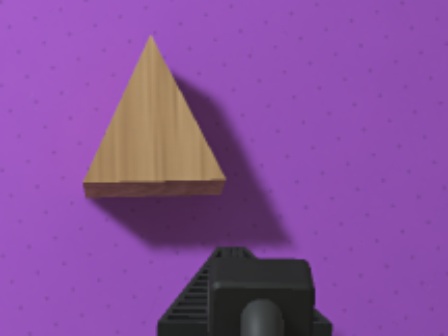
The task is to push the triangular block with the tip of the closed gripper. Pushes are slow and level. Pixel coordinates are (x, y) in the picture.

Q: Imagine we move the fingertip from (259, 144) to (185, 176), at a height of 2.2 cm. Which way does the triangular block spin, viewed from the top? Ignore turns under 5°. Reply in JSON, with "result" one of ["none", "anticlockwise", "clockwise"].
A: {"result": "clockwise"}
